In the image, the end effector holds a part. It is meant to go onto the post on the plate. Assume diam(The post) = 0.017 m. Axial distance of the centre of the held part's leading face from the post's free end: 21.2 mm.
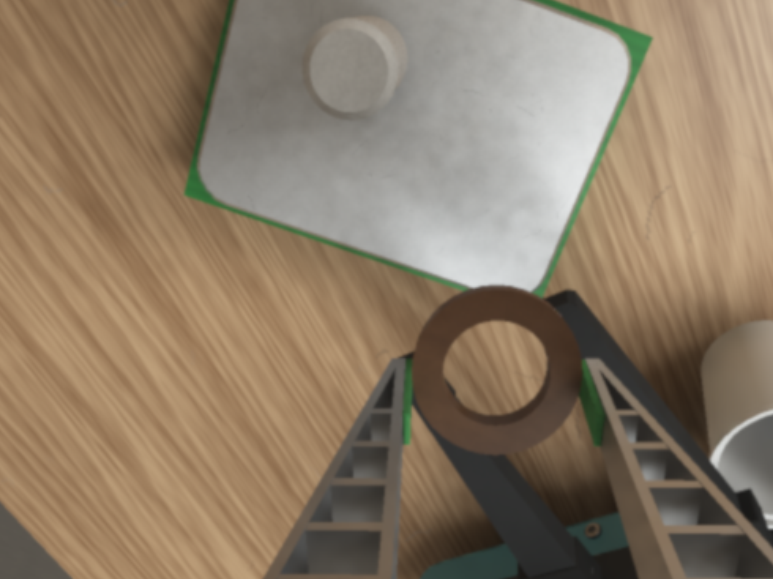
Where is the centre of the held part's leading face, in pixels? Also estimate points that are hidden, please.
[494, 365]
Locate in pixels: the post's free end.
[348, 71]
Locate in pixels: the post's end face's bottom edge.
[350, 112]
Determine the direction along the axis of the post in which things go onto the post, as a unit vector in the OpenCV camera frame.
[0.05, -0.40, 0.92]
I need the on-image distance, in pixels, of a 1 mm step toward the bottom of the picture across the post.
6.0
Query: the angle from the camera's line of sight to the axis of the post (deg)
8 deg
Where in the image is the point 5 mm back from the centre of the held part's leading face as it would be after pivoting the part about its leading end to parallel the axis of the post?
[496, 377]
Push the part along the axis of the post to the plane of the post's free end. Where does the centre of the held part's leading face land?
[489, 323]
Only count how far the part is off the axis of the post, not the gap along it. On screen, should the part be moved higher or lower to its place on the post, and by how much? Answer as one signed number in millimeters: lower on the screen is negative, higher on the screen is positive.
+46 mm
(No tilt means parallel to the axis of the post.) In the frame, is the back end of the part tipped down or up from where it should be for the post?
up
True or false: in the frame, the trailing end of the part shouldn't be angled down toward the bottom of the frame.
False
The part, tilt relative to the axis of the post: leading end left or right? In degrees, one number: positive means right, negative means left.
0
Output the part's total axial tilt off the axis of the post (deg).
10 deg
